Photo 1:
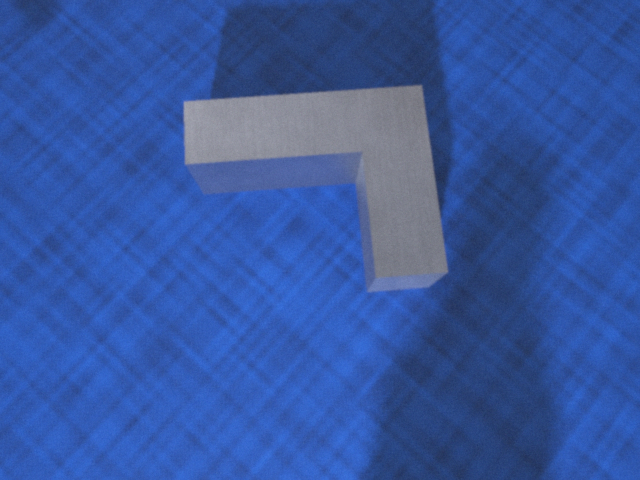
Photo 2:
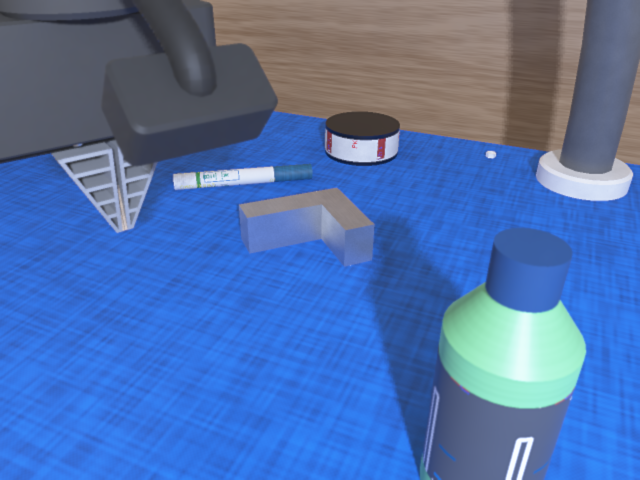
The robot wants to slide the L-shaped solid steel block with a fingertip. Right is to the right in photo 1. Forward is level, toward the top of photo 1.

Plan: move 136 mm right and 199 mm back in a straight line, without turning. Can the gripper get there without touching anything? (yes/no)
no
